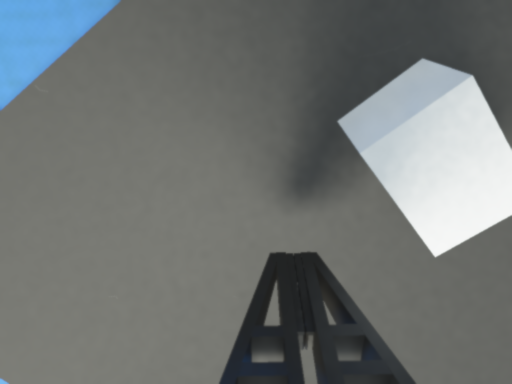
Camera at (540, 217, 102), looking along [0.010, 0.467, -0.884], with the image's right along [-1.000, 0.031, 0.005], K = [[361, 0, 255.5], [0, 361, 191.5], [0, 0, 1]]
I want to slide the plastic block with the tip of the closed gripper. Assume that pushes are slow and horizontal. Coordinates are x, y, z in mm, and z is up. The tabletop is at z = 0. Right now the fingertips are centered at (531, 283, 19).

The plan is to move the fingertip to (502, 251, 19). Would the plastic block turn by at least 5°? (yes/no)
yes

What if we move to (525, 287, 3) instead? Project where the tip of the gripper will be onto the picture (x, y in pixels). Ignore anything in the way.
(307, 238)

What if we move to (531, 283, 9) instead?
(290, 240)
